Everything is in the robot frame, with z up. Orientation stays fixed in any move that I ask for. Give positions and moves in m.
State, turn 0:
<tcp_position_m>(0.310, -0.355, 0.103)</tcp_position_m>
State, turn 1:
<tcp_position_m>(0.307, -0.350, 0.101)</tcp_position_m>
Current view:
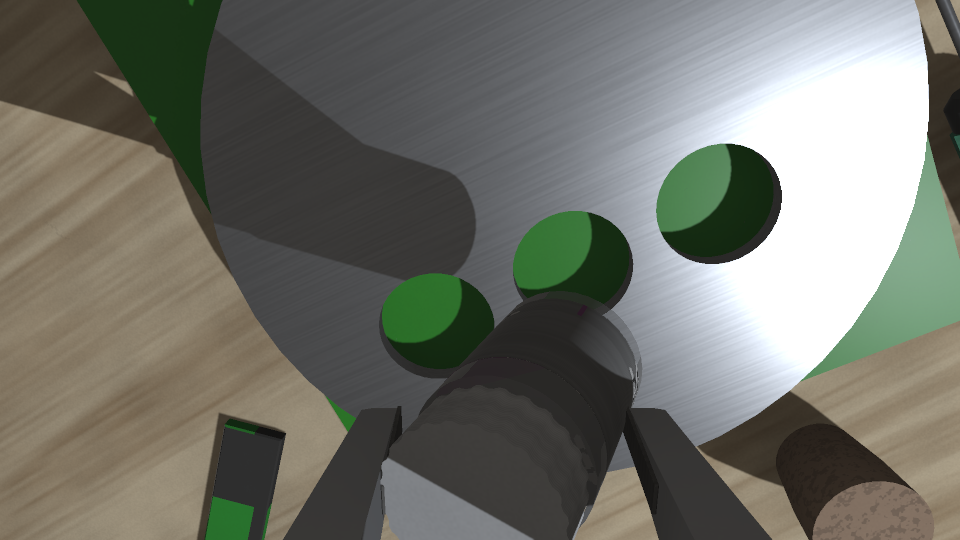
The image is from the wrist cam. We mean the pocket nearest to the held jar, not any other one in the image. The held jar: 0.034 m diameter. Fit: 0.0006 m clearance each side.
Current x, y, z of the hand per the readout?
(0.307, -0.350, 0.101)
